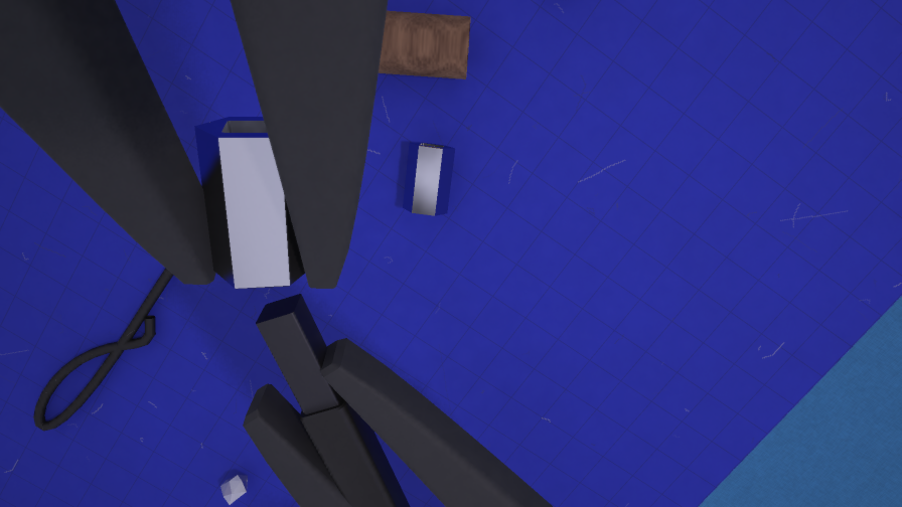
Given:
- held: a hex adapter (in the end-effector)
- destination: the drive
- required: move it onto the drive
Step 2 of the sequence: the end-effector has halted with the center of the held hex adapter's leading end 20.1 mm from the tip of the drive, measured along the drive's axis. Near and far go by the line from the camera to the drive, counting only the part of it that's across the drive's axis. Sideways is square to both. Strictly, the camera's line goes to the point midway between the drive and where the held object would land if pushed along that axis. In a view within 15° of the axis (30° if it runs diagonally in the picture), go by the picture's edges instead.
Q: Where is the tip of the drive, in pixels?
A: (278, 308)
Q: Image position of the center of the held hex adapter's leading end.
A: (265, 268)
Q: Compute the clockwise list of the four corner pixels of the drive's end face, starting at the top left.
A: (265, 304), (301, 293), (293, 312), (254, 324)
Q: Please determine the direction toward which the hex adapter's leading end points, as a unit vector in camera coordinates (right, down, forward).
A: [-0.06, 0.91, 0.41]
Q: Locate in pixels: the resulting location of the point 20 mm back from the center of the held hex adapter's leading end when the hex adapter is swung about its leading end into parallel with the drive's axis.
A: (231, 201)
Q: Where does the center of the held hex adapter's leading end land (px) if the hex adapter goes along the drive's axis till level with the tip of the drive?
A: (296, 329)
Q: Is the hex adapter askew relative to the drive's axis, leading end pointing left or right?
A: Left
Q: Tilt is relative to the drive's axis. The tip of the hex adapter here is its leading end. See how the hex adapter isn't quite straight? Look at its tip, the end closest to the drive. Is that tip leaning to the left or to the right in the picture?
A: Left
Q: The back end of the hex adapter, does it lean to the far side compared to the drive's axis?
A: No
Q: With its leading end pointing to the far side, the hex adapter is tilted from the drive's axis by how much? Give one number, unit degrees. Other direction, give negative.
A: 10
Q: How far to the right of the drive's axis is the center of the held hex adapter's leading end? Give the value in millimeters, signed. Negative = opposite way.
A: 1.6
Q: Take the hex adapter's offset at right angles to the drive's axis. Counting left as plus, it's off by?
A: -1.6 mm
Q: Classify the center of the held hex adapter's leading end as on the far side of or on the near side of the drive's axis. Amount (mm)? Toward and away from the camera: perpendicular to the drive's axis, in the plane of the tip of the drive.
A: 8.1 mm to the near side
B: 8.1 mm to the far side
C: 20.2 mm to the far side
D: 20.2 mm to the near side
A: D
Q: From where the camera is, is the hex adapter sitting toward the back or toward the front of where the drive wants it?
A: front
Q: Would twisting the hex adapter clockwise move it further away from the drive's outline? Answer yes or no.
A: No
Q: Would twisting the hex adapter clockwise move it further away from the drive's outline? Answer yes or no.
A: No
